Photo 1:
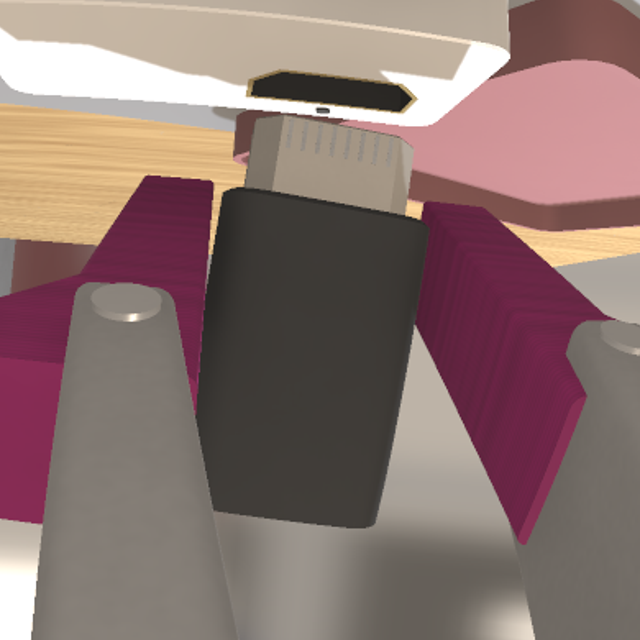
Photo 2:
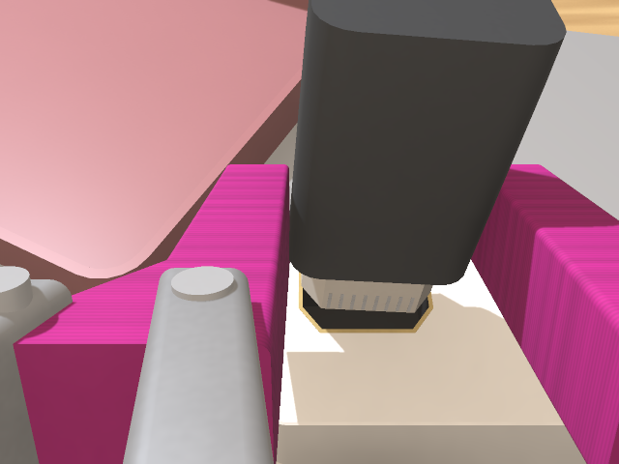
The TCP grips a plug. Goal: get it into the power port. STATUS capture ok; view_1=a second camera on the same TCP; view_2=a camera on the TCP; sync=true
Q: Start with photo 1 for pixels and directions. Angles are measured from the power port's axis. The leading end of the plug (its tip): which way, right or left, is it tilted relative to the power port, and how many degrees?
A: Right, 5°
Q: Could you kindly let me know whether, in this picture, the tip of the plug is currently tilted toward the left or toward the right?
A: The tip is tilted toward the right.
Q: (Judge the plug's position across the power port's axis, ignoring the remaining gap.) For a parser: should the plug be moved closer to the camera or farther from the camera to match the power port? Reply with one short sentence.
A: It should be moved farther from the camera.
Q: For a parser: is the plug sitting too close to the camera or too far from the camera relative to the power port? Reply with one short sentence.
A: It is too close to the camera.
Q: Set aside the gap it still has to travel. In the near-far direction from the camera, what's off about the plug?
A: It's too near the camera.
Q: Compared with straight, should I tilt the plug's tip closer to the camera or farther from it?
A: Farther from the camera.
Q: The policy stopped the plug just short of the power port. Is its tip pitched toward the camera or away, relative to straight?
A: Its tip is pitched toward the camera.
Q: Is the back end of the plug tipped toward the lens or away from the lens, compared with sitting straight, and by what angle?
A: Away from the lens, 2°
